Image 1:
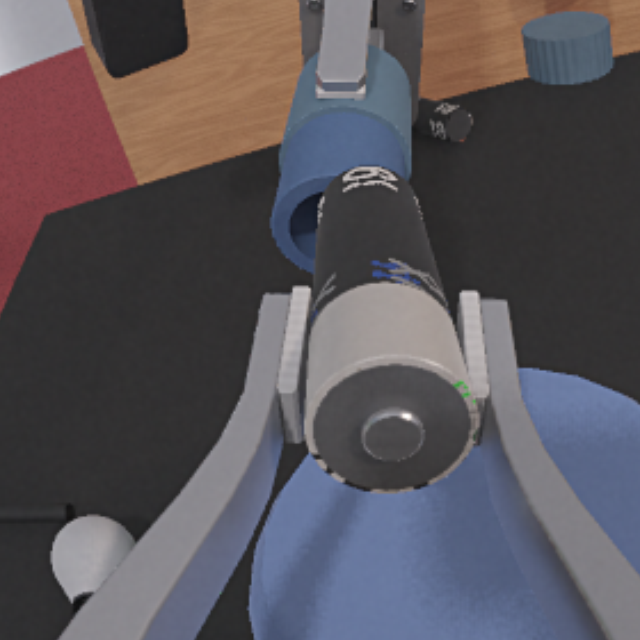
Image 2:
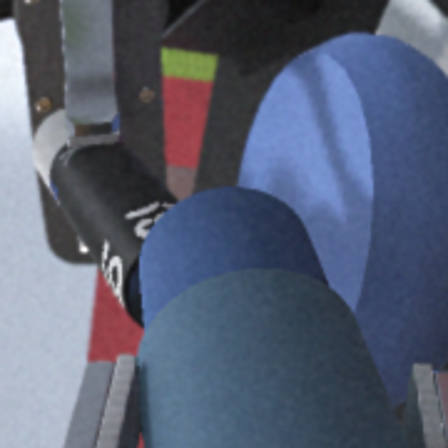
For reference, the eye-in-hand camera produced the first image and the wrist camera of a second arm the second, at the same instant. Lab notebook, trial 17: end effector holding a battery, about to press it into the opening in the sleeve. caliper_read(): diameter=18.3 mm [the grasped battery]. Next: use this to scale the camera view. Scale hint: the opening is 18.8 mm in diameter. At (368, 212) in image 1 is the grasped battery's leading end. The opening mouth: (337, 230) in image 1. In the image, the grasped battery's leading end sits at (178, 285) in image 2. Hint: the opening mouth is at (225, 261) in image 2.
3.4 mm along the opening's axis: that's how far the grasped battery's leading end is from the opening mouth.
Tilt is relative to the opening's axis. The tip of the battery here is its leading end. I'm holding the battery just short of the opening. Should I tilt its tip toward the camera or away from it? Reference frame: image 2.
Away from the camera.
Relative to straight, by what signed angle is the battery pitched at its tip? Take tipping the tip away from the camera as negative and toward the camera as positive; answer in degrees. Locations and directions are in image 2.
+2°
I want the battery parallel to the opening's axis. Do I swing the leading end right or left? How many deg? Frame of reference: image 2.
17 degrees left
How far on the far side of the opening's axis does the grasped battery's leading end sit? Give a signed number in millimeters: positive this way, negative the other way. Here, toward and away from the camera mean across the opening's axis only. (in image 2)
5.1
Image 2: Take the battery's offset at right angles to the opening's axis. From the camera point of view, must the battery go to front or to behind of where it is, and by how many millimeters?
To front, 5.1 mm
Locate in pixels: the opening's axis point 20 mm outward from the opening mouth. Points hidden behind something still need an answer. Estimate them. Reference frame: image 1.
(329, 303)
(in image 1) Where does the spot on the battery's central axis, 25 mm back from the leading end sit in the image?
(374, 270)
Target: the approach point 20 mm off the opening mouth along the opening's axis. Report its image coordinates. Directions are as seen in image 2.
(210, 195)
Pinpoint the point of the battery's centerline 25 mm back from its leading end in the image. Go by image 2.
(127, 219)
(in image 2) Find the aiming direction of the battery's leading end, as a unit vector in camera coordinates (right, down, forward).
[0.49, 0.46, -0.74]
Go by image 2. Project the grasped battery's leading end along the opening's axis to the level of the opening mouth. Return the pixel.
(180, 298)
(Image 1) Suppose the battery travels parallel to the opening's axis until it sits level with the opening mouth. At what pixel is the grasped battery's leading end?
(369, 201)
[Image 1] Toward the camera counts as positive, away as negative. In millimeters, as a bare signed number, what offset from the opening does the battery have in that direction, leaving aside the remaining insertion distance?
7.4
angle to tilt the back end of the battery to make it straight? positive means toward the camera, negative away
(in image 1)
-17°
